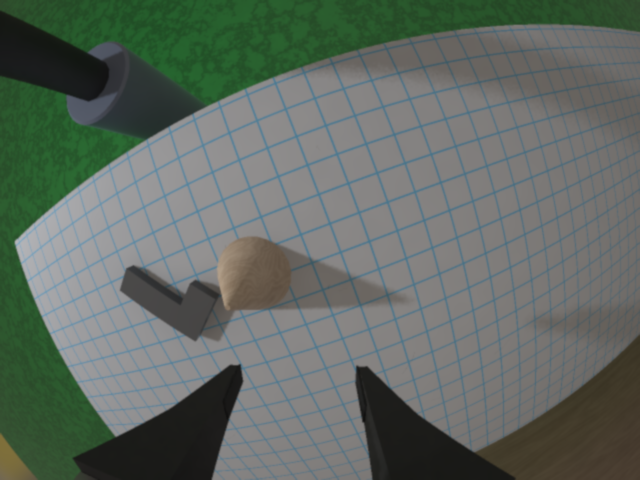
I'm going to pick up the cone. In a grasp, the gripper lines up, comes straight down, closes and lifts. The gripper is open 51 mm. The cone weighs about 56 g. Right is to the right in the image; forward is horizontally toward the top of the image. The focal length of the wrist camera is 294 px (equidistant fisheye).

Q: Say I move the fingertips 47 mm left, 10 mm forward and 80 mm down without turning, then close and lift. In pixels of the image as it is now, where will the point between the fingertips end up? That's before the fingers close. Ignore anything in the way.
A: [238, 293]

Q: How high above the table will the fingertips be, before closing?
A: 52 mm

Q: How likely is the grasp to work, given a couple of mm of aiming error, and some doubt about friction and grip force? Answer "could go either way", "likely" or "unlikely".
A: likely

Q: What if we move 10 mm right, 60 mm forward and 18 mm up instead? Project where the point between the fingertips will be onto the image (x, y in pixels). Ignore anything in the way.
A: [321, 251]

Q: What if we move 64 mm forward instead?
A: [294, 232]

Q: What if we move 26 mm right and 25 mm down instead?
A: [351, 347]

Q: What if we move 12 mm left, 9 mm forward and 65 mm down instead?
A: [285, 303]
